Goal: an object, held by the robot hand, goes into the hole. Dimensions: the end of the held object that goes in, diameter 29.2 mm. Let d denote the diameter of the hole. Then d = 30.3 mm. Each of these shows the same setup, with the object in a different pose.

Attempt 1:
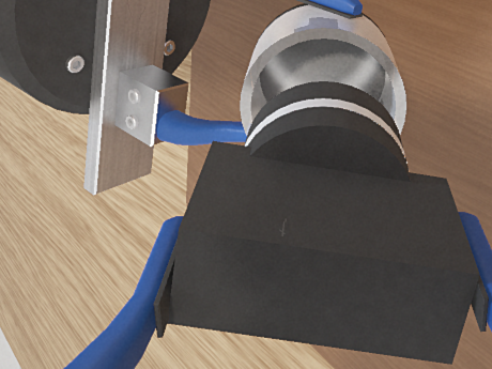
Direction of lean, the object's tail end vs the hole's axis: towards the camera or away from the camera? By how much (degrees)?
away, 1°
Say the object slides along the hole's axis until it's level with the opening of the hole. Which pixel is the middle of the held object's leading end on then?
(323, 119)

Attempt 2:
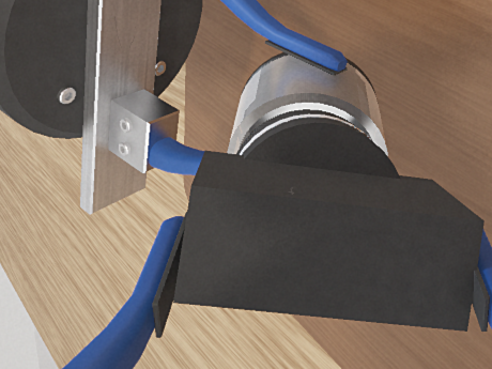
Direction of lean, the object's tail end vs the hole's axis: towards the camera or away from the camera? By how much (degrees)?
towards, 21°
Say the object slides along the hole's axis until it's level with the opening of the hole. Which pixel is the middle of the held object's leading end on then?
(305, 150)
